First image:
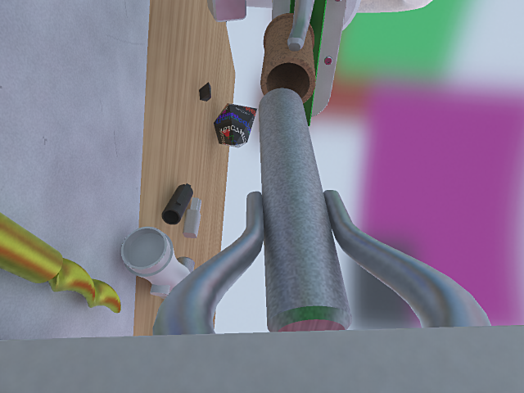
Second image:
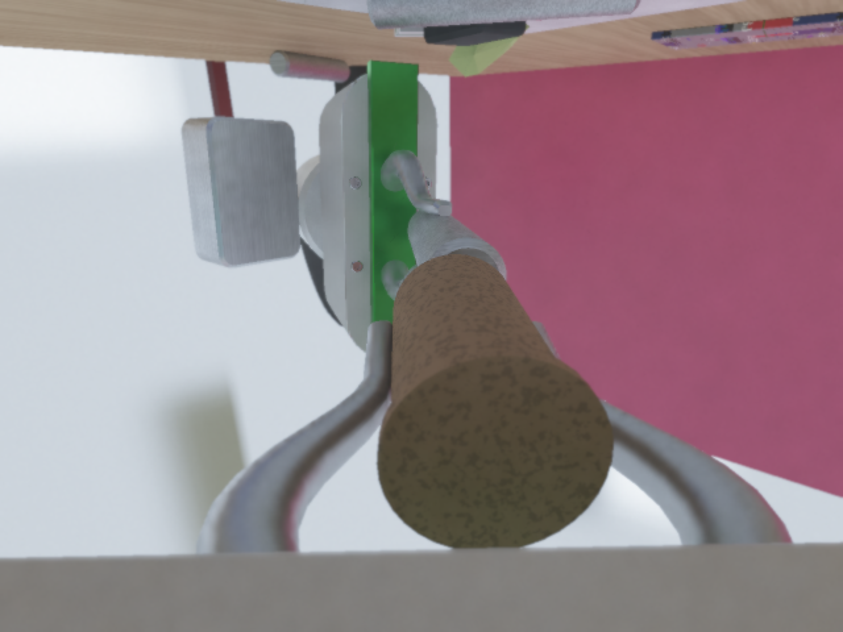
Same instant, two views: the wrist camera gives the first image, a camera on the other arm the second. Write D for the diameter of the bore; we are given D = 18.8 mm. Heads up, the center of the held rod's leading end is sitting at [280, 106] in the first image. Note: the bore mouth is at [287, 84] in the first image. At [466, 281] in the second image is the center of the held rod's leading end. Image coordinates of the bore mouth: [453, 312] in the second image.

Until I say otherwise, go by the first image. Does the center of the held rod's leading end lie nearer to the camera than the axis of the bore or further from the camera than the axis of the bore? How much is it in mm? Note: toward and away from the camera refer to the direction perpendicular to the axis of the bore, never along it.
3.9 mm further
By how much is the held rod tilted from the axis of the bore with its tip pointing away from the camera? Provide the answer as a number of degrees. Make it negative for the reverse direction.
+1
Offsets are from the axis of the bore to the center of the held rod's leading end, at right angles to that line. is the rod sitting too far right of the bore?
no
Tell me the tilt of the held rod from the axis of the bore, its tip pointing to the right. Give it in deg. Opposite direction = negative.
-5
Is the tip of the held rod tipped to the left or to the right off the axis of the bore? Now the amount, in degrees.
5° left
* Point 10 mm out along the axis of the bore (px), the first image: [287, 96]
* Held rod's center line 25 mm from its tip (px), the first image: [285, 142]
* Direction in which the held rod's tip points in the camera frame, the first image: [-0.03, -0.72, 0.69]
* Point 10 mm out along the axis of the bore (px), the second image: [448, 295]
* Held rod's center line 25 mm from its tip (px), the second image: [452, 260]
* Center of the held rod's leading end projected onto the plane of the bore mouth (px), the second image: [474, 299]
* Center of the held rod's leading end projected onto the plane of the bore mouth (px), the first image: [281, 92]
